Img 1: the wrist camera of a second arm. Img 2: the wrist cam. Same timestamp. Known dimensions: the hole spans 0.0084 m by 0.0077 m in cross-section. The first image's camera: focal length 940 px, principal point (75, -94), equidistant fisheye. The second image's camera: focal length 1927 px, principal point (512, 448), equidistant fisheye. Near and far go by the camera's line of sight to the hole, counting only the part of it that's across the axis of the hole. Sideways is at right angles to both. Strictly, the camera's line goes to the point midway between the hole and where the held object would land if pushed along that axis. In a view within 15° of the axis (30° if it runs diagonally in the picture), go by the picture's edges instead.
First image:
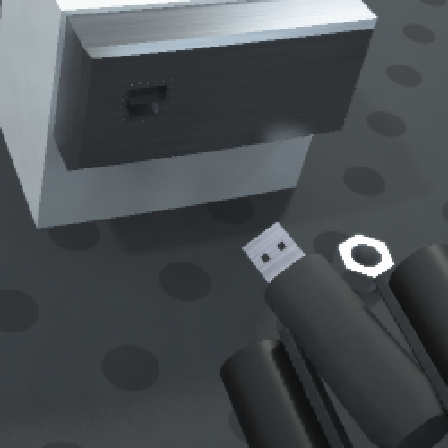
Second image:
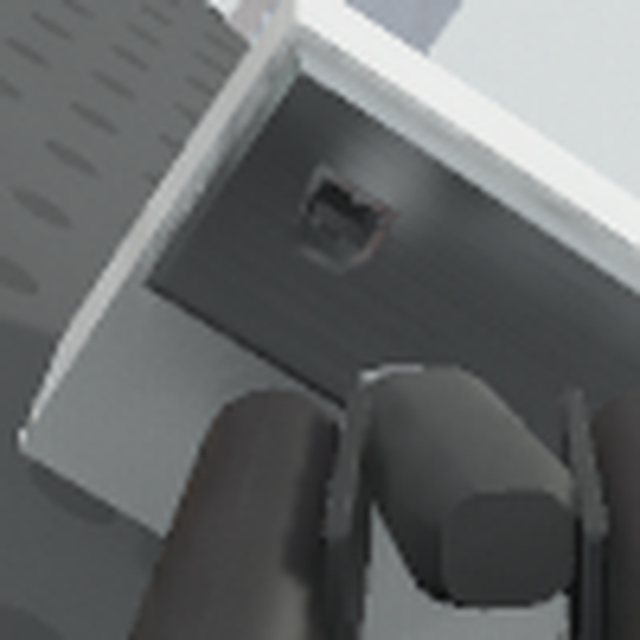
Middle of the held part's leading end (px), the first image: (266, 244)
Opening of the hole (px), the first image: (145, 101)
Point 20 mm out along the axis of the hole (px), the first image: (180, 163)
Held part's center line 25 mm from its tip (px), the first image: (334, 329)
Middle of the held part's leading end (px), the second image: (404, 405)
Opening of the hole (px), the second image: (336, 224)
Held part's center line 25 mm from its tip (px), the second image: (445, 463)
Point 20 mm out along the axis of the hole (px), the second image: (338, 269)
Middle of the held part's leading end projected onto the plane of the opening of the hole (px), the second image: (388, 287)
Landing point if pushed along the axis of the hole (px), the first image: (183, 107)
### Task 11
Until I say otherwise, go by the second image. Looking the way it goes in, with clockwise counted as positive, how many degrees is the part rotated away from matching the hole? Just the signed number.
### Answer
-35
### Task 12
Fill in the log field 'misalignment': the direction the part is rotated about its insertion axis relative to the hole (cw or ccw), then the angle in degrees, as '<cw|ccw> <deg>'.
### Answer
ccw 35
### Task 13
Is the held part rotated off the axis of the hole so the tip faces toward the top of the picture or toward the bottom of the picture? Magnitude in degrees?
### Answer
Down, 8°
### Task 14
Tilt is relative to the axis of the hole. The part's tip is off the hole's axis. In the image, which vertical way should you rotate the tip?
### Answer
Up
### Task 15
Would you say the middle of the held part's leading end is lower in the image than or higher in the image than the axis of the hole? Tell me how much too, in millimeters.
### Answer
Lower, 7.7 mm
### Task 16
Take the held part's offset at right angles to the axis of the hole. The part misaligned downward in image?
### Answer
Yes
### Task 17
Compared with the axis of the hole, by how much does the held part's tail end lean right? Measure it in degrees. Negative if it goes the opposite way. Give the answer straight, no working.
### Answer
5
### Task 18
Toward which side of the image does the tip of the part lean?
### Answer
Left
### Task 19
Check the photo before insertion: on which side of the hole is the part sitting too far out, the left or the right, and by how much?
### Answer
The right, 5.7 mm
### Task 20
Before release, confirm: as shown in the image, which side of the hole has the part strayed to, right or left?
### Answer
Right
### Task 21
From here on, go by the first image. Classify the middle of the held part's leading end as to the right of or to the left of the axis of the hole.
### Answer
Right
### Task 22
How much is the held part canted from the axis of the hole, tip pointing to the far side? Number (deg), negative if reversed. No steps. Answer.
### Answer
8
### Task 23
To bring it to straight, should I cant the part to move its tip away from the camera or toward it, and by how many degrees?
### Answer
Tip toward the camera, 8°
